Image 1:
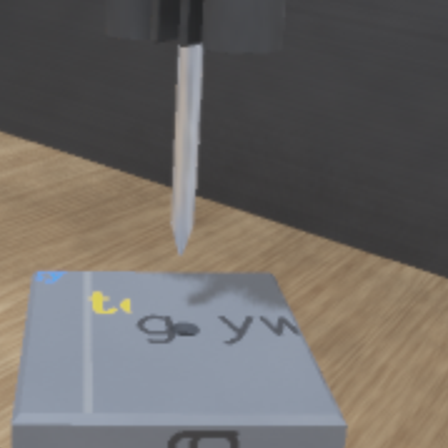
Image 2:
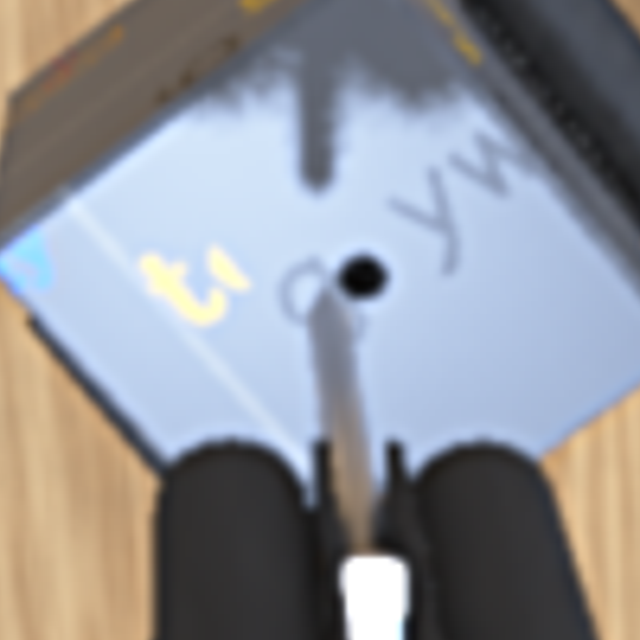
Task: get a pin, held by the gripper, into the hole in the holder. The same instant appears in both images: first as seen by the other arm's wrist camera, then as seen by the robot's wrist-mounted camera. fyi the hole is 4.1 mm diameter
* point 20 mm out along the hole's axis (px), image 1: (192, 190)
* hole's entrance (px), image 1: (185, 329)
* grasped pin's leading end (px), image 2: (324, 287)
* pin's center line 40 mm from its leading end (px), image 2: (369, 613)
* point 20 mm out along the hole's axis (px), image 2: (385, 408)
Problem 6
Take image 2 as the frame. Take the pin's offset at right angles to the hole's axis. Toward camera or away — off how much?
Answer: 4 mm toward the camera.
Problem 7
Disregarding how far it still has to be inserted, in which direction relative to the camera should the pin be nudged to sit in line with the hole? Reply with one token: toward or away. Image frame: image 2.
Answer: away
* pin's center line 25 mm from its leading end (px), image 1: (189, 74)
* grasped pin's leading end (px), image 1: (180, 254)
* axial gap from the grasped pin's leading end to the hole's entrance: 9 mm
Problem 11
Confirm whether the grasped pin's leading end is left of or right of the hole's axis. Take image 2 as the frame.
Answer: left
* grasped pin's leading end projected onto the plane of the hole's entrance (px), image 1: (177, 312)
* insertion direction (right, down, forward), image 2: [0.00, -0.26, 0.97]
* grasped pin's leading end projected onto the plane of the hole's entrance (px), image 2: (317, 235)
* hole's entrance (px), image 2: (362, 277)
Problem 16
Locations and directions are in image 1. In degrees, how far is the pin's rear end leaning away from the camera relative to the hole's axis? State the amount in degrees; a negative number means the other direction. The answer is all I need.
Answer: 0.0
